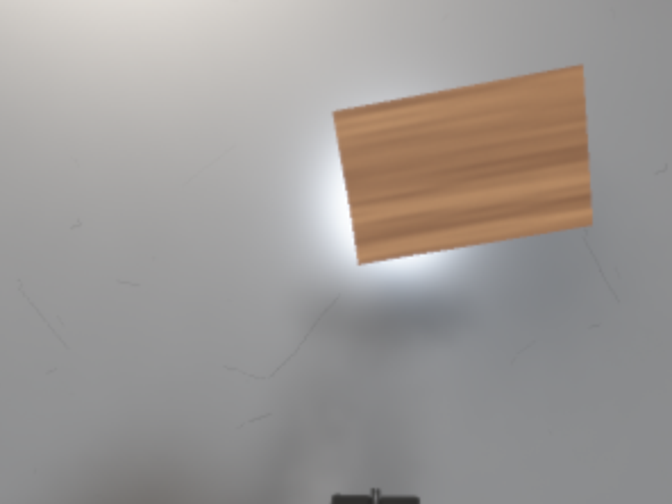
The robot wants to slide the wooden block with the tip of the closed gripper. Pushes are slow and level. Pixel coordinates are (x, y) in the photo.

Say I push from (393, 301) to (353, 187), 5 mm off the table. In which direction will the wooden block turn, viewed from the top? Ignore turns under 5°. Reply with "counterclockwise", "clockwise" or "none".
clockwise
